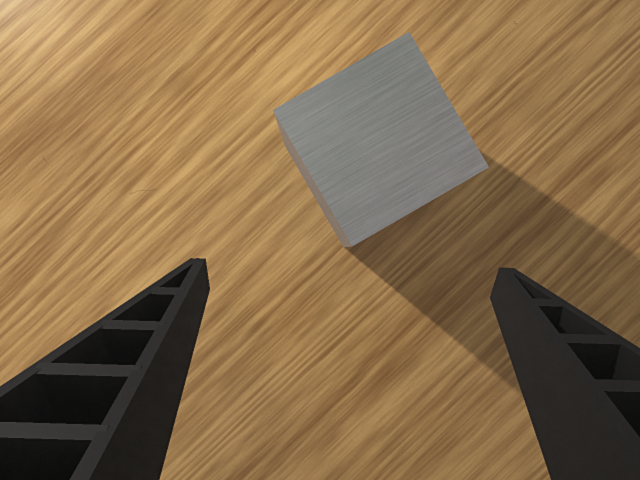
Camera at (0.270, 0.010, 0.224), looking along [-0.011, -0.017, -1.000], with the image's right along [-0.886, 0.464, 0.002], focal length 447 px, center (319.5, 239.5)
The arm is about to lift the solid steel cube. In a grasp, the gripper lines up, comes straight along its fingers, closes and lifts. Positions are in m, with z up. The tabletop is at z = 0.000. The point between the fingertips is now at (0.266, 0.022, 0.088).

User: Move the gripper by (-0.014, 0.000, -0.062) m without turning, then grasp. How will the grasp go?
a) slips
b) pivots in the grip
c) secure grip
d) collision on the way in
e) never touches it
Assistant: a

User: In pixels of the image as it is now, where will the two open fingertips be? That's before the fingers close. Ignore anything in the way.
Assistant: (270, 252) and (466, 258)
